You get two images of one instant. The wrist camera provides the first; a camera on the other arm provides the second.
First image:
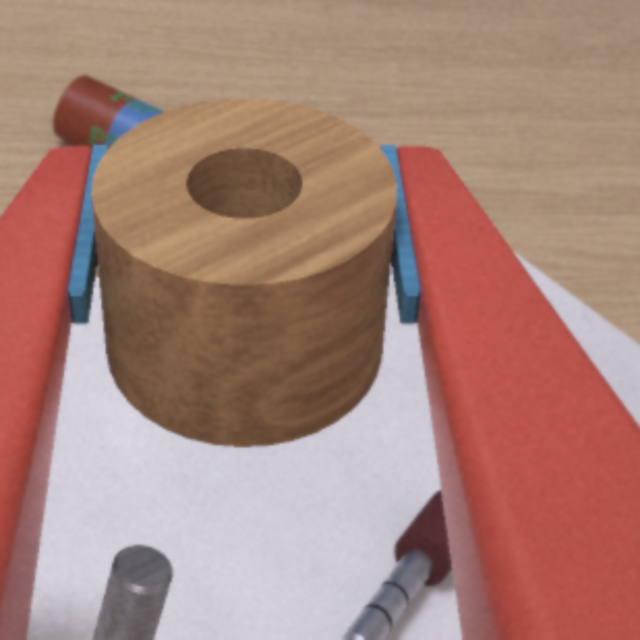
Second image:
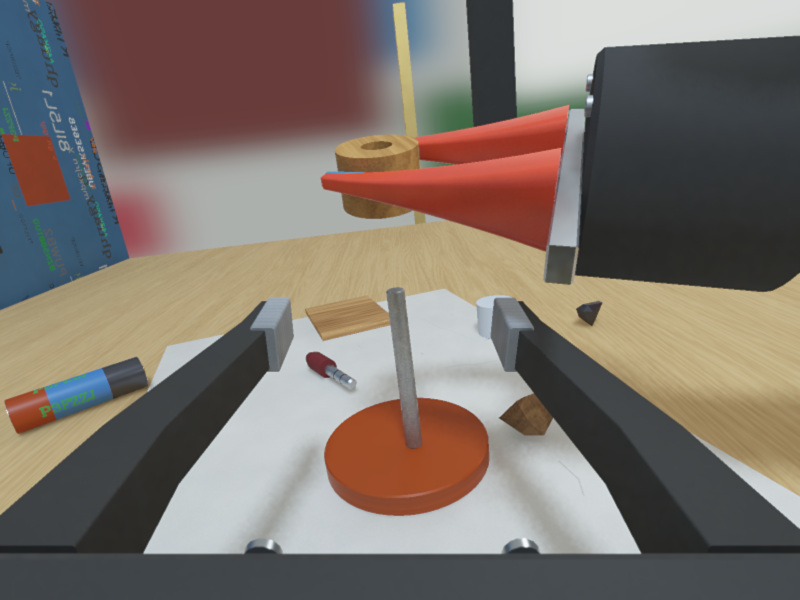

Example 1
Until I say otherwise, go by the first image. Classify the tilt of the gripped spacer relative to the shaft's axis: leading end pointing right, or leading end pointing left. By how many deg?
right, 12.1 degrees

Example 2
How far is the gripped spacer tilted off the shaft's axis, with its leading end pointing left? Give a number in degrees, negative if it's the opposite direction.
-12.1

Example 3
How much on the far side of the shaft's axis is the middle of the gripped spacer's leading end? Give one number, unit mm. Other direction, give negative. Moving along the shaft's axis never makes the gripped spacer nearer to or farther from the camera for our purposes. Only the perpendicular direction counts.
3.3

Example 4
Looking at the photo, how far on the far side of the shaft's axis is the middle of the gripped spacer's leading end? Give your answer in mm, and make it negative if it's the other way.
3.3

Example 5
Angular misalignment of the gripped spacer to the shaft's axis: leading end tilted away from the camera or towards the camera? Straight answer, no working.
away

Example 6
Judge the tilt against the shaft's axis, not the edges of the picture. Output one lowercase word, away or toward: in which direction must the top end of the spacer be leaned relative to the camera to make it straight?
away
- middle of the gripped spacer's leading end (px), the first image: (244,341)
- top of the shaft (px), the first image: (143,565)
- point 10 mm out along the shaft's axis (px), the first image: (161,502)
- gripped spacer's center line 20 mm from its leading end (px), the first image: (244,189)
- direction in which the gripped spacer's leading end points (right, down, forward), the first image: [0.00, 0.81, 0.58]
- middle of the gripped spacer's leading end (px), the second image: (382,203)
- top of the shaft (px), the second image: (395,289)
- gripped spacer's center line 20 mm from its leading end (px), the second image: (376,148)
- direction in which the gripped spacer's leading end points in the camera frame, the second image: [0.09, 0.83, 0.55]
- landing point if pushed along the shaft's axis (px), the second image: (392,286)
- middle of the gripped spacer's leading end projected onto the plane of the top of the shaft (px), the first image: (180,553)
